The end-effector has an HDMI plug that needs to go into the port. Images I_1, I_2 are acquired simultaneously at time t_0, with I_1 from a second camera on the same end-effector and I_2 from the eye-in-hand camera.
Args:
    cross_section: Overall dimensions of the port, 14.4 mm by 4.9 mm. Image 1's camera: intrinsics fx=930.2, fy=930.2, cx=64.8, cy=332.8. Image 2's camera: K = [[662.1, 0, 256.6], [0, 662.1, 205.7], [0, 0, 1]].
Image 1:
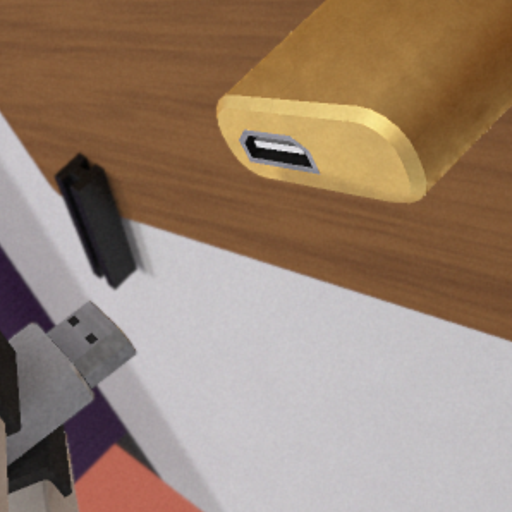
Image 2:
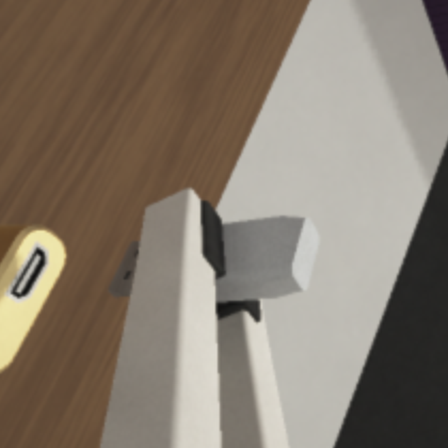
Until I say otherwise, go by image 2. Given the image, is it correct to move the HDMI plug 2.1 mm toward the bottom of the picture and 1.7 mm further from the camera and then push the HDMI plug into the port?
Not yet. Swing the HDMI plug's tail end 7 degrees toward the bottom of the picture and 6 degrees nearer to the camera, pivoting on its tip. Twist it 6 degrees anticlockwise, as seen from its tail end. Then make that move, and push it straight in.
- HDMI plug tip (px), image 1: [110, 322]
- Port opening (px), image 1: [275, 150]
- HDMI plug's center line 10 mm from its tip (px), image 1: [59, 362]
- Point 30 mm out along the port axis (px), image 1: [145, 275]
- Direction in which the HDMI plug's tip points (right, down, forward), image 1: [0.79, -0.61, 0.08]
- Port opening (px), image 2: [30, 273]
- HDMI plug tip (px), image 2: [124, 271]
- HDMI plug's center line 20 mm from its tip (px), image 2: [194, 264]
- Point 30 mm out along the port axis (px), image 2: [104, 279]
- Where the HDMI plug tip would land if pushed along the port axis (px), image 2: [25, 265]
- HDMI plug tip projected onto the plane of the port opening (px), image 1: [276, 161]
